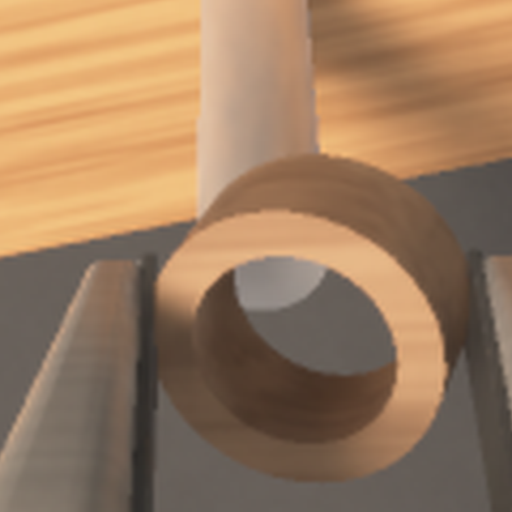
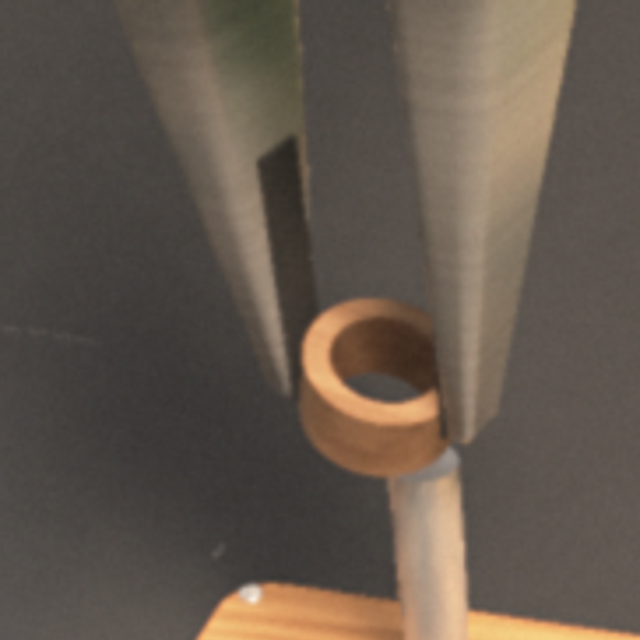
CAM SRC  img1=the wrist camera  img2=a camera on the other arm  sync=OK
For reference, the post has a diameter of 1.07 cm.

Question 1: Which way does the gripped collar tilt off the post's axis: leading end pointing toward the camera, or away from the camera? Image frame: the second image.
Away

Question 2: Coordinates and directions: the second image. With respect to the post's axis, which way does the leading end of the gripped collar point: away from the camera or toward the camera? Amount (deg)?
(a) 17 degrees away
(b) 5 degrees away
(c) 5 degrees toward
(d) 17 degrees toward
a

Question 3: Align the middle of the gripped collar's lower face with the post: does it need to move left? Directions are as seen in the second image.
No

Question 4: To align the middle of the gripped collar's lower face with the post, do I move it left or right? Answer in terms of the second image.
Right

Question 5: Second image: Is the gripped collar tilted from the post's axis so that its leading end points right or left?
Left

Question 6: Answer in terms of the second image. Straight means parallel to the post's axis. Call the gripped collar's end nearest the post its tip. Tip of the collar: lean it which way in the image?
Right
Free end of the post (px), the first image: (263, 258)
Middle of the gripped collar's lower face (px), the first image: (330, 286)
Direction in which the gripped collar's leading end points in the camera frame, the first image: [0.27, -0.48, 0.83]
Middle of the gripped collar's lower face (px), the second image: (378, 415)
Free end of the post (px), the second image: (422, 462)
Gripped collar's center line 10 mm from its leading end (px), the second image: (385, 363)
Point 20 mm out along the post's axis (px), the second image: (412, 333)
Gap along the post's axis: 7.9 mm
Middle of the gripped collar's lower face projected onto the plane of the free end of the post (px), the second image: (383, 464)
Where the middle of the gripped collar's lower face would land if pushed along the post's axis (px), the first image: (325, 228)

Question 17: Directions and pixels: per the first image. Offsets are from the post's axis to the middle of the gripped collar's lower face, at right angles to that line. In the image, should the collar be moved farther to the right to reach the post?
No

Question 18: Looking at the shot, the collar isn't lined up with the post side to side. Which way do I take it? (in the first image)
Left
